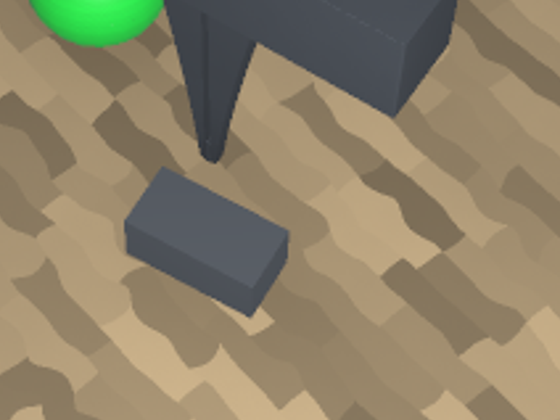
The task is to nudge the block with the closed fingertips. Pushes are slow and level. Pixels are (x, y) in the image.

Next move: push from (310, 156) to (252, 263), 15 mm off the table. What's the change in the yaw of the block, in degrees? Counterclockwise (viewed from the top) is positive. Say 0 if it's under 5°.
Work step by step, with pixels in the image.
In the image, it goes mostly down.
The center of mass is at (206, 241).
The push's line passes right of the center of mass.
Pushing down, right of the center of mass, turns it clockwise.
Answer: -26
